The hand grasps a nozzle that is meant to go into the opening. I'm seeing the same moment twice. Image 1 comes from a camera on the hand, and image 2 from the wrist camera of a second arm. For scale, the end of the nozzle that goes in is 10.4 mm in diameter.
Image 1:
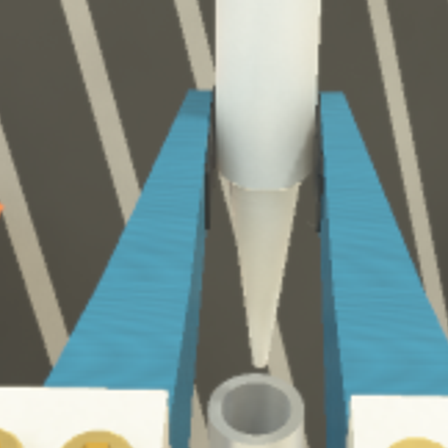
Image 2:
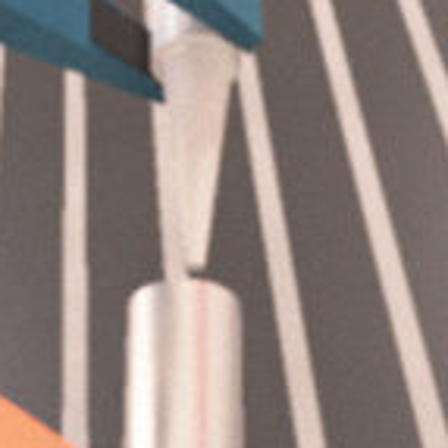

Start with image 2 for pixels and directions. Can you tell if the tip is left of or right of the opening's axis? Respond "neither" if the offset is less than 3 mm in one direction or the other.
neither

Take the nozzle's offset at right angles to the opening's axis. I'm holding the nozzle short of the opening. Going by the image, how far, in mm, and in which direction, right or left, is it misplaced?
2 mm, right

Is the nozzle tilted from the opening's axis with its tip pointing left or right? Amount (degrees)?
0°

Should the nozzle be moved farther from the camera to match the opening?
No

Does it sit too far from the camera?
Yes.
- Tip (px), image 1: (259, 362)
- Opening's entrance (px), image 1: (256, 408)
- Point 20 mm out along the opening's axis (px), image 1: (258, 306)
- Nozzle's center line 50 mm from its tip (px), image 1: (266, 76)
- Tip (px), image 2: (196, 267)
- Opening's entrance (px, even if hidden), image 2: (184, 310)
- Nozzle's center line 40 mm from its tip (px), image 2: (196, 48)
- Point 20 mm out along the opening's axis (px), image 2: (185, 189)
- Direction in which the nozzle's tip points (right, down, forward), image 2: [0.00, 0.88, -0.48]
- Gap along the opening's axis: 8 mm
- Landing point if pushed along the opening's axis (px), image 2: (196, 314)
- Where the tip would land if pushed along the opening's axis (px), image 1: (259, 399)
